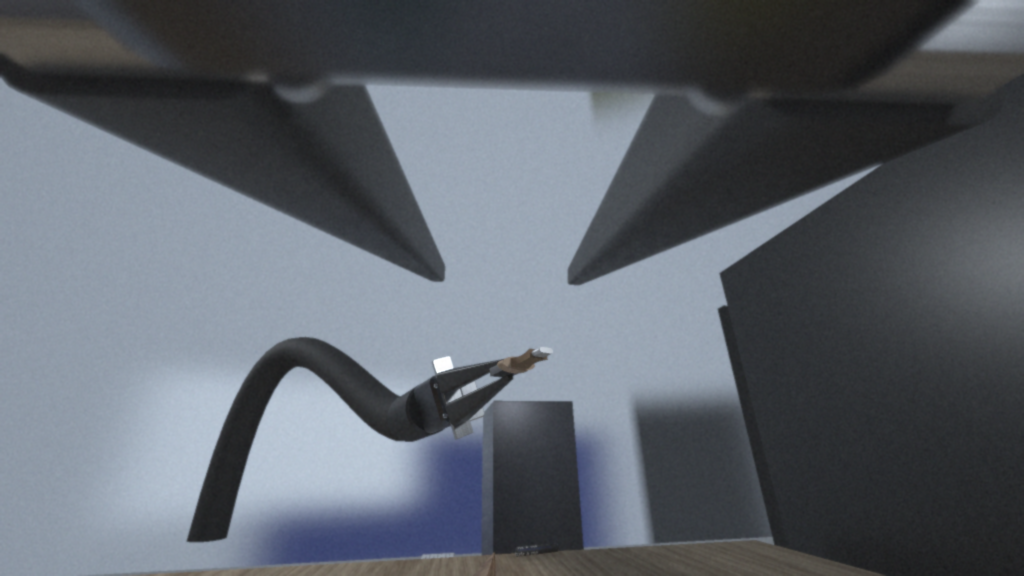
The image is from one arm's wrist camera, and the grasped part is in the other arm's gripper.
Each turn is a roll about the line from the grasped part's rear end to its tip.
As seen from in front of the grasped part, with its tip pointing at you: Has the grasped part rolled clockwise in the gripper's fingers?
yes
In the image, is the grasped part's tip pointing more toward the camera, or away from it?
toward
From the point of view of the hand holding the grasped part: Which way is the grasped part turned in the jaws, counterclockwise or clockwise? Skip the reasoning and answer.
counterclockwise
